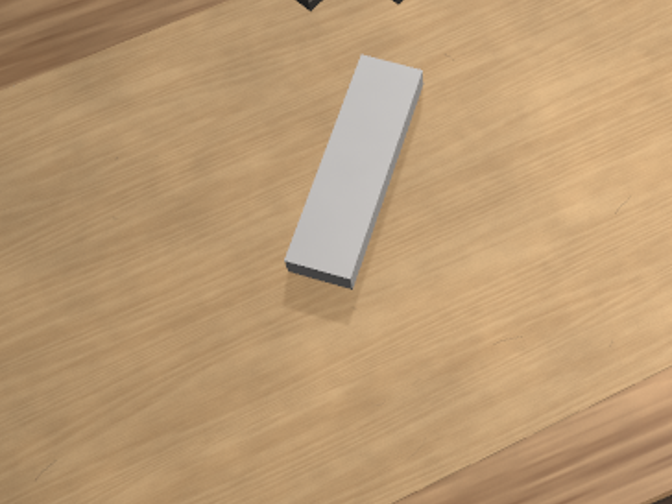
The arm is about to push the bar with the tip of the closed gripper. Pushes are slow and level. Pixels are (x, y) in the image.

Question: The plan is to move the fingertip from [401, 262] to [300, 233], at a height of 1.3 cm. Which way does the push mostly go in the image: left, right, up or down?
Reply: left

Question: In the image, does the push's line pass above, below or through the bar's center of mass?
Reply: Below it

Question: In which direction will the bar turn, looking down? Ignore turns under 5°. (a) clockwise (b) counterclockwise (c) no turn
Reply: a
